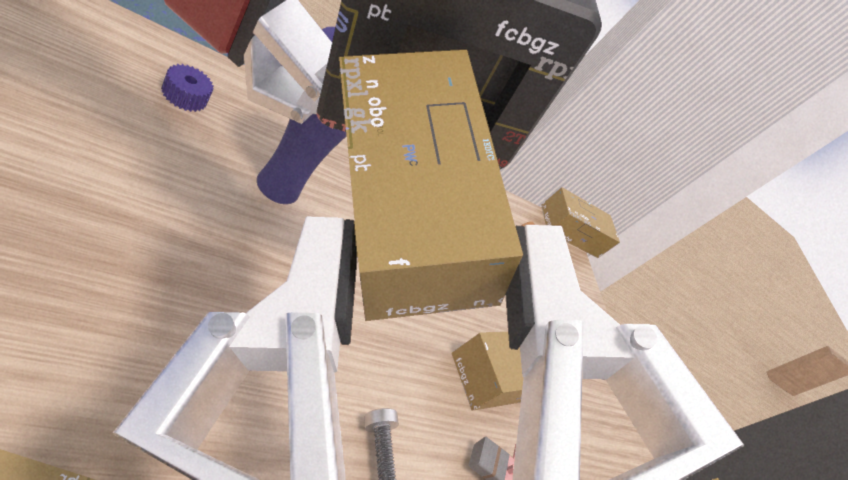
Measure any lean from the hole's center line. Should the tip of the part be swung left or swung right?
It should be swung right.
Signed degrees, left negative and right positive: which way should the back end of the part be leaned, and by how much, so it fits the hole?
-10°
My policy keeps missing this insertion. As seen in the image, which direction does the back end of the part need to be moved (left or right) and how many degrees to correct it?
Left, 10 degrees
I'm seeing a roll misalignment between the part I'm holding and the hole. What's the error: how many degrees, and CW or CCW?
16° CCW
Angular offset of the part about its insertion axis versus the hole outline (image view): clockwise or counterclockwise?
counterclockwise
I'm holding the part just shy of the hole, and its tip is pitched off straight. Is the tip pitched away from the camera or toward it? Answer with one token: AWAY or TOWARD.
TOWARD
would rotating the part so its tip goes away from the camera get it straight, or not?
yes
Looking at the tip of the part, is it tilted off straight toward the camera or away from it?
Toward
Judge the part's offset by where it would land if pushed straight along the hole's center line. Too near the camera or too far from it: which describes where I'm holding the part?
Too near the camera.
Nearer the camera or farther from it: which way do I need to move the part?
Farther from it.
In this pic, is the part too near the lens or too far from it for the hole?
Too near
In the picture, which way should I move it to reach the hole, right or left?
right
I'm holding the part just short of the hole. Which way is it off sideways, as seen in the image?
Left.
